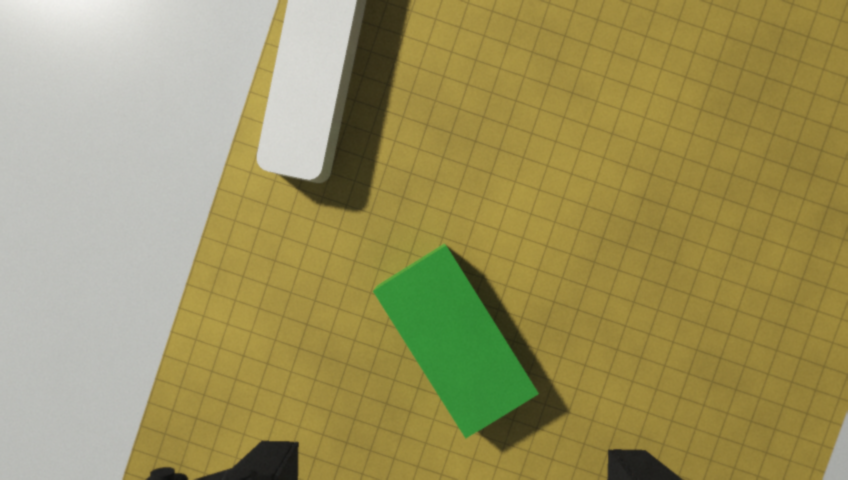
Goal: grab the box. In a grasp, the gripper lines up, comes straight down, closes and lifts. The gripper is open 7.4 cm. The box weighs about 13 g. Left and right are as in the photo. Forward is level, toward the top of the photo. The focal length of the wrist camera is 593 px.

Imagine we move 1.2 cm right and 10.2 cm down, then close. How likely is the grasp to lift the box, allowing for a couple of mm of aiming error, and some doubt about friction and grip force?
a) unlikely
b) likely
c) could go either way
b

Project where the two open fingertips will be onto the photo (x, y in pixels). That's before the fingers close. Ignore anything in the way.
[379, 365] and [560, 369]

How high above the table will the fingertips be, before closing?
1.0 cm
